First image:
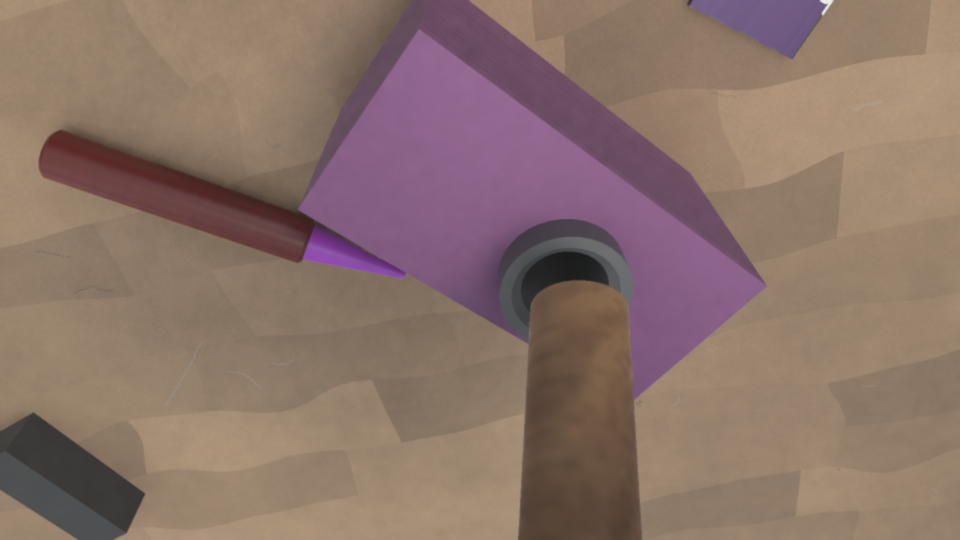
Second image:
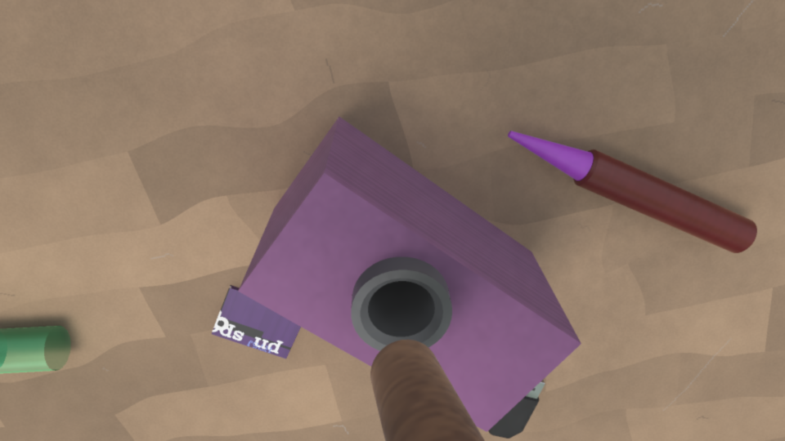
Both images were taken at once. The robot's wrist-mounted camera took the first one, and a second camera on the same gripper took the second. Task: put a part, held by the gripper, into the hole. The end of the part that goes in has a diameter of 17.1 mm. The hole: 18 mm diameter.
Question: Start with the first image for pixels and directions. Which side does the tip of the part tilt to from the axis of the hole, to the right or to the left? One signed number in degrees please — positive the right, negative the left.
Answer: +11

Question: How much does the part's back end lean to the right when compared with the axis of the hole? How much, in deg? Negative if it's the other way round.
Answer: -11

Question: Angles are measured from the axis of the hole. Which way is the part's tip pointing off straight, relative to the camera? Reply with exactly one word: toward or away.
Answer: toward

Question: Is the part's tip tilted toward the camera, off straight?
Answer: Yes.

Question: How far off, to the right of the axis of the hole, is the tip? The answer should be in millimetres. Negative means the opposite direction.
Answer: +1.6

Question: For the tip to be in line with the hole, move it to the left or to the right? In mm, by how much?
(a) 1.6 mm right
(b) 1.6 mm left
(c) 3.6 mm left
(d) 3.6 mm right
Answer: b

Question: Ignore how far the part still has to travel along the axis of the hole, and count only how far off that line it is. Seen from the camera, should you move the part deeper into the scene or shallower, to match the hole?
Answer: Deeper

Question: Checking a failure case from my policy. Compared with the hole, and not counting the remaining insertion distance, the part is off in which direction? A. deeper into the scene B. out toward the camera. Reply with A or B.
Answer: B
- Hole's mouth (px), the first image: (566, 294)
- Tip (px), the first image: (578, 310)
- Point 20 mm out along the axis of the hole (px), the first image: (581, 360)
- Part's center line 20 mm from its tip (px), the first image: (579, 413)
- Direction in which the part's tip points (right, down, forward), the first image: [0.09, -0.77, 0.63]
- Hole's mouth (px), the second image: (401, 313)
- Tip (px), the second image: (404, 373)
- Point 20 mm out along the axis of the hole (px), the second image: (405, 363)
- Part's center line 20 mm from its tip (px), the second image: (420, 410)
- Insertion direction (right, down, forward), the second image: [-0.02, -0.42, 0.91]
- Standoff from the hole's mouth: 14.9 mm
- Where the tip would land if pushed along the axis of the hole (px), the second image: (402, 335)
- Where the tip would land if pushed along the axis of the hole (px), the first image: (567, 264)
